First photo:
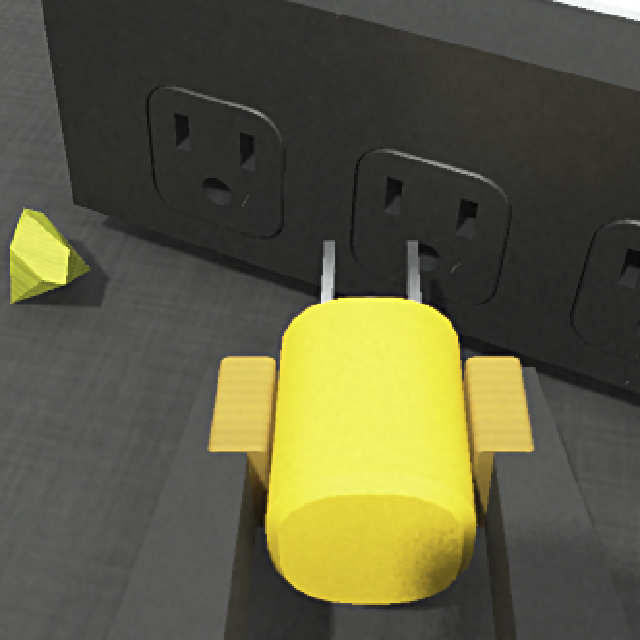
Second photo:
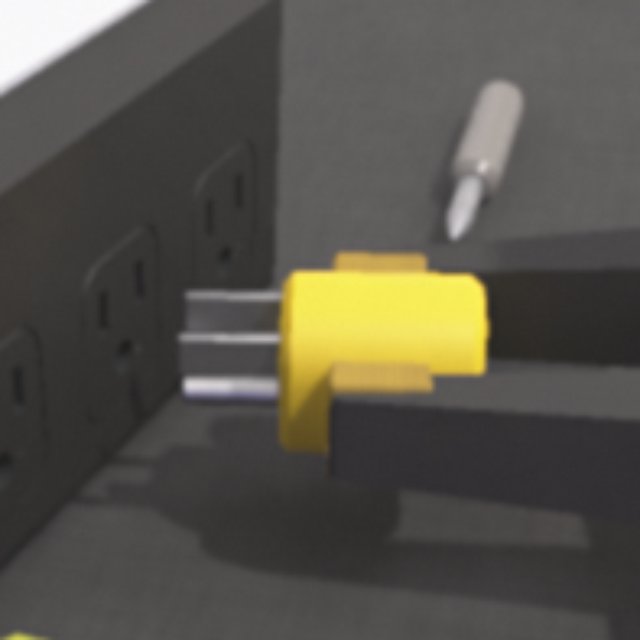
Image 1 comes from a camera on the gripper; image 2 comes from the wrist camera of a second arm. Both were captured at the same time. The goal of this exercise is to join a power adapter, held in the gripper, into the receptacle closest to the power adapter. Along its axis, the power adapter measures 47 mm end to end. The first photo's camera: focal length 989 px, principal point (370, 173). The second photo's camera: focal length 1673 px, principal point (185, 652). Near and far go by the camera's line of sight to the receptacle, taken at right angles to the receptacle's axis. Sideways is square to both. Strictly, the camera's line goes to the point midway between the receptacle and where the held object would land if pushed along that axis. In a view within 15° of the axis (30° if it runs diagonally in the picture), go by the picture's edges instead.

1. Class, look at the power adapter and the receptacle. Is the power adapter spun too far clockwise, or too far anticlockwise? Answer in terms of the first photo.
anticlockwise

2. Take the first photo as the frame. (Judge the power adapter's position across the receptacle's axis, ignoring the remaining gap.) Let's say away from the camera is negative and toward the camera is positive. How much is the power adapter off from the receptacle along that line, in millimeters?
-2.3 mm

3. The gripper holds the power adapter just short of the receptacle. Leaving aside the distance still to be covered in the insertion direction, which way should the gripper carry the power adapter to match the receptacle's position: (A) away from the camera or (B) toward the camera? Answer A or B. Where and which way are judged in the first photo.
B

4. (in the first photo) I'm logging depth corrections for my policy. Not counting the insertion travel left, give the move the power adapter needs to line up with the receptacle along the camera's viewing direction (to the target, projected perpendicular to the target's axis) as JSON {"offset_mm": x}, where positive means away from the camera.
{"offset_mm": -2.3}

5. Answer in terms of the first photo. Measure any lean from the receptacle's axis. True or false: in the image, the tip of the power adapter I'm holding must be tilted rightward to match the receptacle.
True

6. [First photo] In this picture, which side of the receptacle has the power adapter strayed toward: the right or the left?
It has strayed toward the left.
